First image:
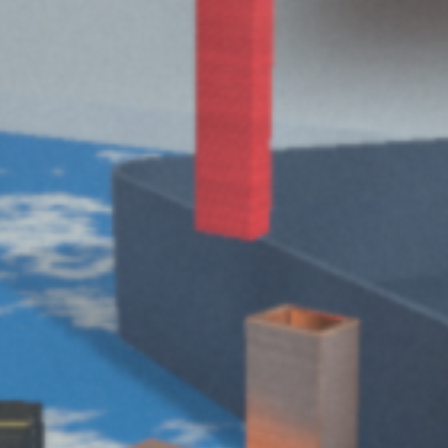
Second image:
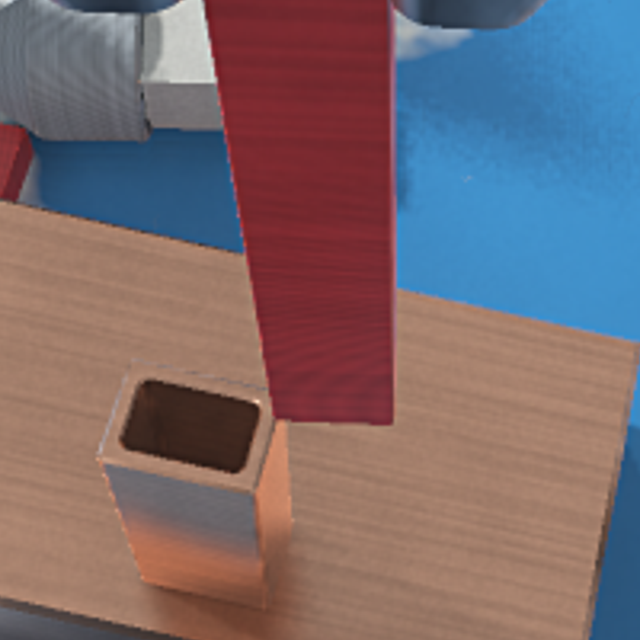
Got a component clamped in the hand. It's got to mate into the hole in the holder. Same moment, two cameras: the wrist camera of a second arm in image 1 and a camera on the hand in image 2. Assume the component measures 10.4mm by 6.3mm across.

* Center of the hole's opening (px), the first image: [302, 318]
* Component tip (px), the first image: [232, 230]
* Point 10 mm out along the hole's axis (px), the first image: [303, 257]
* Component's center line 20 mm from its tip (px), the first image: [233, 105]
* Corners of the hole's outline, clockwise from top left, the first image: [258, 317], [287, 307], [346, 319], [318, 330]
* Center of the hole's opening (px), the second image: [191, 424]
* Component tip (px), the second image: [335, 391]
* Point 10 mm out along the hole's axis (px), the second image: [181, 374]
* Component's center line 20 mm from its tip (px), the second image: [324, 257]
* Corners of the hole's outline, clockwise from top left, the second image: [142, 375], [263, 402], [241, 474], [118, 446]
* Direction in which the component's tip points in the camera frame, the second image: [-0.03, 0.42, 0.91]
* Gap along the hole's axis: 12.5 mm
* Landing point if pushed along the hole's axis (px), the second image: [335, 452]
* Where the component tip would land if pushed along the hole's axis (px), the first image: [233, 304]
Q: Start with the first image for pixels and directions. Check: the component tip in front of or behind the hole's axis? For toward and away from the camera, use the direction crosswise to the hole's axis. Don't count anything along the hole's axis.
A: Behind
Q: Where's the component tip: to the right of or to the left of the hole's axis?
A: Left
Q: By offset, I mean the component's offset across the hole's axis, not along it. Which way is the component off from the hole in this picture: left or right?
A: left
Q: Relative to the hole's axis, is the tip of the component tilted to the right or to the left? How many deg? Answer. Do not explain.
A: Left, 1 degree
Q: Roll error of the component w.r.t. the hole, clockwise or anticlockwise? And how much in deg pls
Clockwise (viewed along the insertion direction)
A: Anticlockwise, 10 degrees
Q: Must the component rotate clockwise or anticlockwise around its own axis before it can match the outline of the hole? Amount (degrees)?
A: Clockwise, 10 degrees
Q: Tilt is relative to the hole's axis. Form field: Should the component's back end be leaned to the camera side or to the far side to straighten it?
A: The back end should be leaned 3° to the far side.
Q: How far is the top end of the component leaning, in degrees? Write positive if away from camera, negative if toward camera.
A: -3°
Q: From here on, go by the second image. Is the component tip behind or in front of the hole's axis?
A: In front
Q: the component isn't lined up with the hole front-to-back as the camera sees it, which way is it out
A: forward, toward the camera
